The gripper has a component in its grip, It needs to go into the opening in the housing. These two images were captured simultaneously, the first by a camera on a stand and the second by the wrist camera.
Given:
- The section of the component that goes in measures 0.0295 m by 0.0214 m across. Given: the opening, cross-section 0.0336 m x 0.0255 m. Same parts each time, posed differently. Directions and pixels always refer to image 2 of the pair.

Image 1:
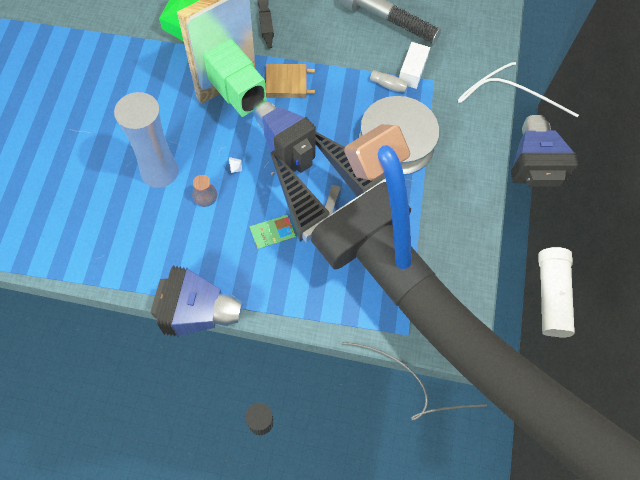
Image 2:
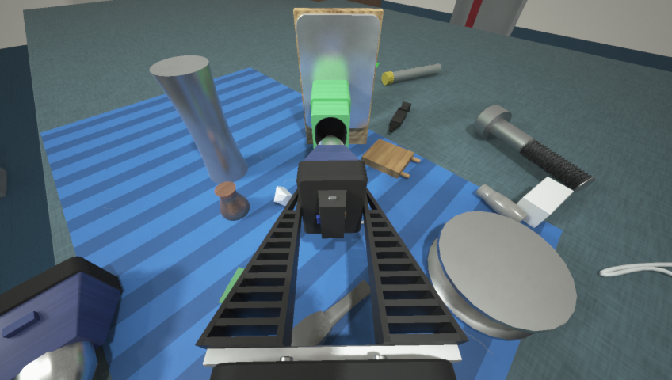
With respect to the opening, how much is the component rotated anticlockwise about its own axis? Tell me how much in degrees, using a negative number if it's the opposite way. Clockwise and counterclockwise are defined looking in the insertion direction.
0

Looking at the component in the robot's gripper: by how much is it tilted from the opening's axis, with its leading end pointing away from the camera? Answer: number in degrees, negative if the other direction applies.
1

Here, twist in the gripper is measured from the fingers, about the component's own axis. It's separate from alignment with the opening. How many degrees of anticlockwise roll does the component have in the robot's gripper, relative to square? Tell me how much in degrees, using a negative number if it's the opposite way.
0

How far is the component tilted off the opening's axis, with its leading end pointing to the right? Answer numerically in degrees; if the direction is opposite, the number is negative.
-1
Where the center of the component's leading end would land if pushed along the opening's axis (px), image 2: (330, 137)

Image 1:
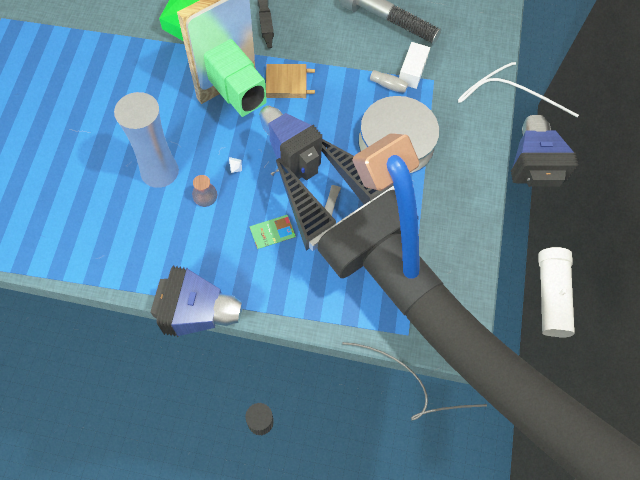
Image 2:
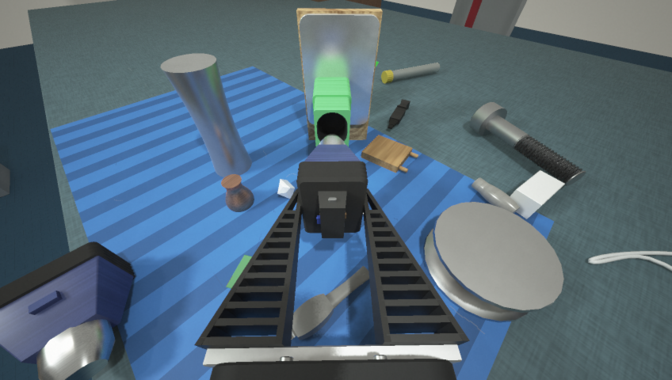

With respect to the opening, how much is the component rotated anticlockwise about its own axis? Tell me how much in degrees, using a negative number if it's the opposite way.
0

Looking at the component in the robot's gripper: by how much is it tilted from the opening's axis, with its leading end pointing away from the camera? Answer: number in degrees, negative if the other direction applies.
0

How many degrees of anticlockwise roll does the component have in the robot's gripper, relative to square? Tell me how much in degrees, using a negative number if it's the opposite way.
0

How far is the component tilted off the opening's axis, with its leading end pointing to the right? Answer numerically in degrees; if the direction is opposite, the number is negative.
0
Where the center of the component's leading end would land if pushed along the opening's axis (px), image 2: (332, 129)
